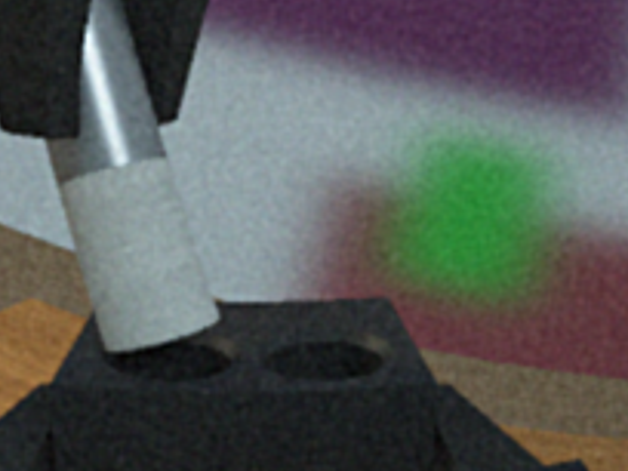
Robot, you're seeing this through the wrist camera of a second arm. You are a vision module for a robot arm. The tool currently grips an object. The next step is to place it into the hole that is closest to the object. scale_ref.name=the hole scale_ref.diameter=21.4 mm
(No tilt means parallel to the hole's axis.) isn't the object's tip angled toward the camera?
yes
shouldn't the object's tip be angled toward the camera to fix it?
no
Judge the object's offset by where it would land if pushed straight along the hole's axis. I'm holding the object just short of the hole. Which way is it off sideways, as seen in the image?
Left.
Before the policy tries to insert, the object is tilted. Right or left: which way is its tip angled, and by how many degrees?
Right, 17 degrees
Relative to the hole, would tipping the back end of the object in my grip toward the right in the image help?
Yes
